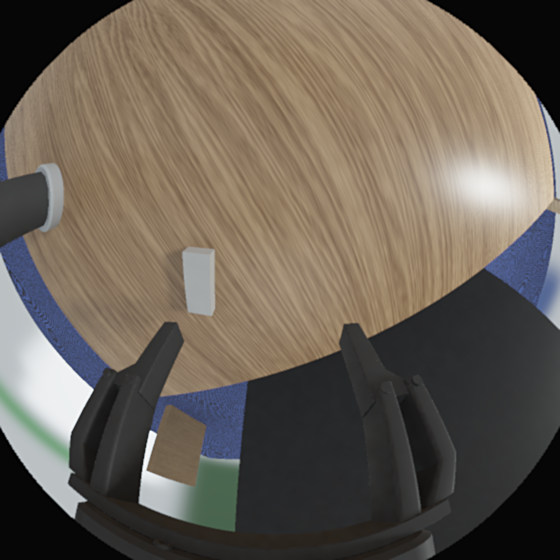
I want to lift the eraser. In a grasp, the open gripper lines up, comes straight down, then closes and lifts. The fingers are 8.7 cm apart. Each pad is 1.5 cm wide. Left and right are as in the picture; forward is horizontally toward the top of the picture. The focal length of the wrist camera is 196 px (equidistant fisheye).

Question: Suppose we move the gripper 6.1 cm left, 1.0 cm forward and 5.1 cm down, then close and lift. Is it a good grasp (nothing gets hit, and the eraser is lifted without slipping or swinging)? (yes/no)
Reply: no
